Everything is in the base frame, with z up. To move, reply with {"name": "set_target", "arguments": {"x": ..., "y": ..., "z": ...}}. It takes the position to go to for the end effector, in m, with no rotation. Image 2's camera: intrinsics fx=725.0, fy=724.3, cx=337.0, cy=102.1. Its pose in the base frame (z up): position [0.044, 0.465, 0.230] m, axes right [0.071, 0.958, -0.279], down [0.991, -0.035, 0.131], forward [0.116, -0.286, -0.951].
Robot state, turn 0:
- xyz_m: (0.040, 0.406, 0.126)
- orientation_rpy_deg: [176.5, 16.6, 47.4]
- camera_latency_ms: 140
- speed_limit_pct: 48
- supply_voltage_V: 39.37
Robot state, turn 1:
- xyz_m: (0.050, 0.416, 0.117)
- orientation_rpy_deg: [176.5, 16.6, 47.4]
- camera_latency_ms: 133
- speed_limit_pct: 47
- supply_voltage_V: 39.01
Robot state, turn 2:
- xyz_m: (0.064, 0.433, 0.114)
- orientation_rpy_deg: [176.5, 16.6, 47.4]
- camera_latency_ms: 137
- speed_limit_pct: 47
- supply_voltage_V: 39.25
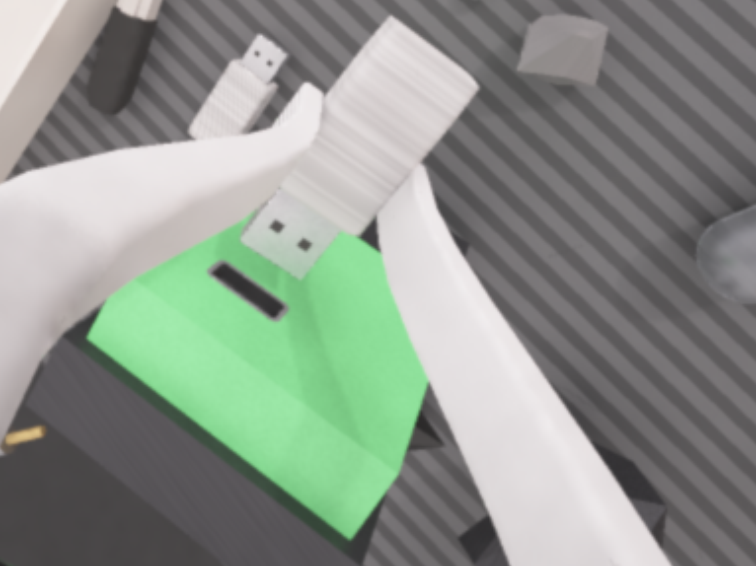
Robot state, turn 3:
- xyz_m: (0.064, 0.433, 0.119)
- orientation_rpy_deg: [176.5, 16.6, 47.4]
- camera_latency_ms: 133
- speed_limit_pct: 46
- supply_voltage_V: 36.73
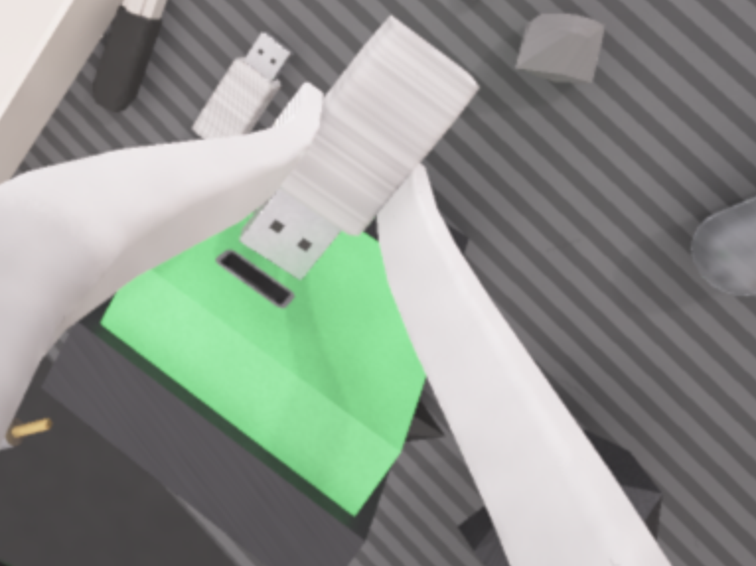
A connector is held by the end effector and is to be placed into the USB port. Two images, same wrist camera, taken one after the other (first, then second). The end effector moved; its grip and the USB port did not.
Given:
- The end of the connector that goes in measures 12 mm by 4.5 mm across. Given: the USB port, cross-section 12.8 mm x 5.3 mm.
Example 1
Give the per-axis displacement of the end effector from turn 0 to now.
(0.024, 0.027, -0.007)
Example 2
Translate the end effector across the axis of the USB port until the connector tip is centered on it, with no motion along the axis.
{"name": "set_target", "arguments": {"x": 0.063, "y": 0.432, "z": 0.114}}
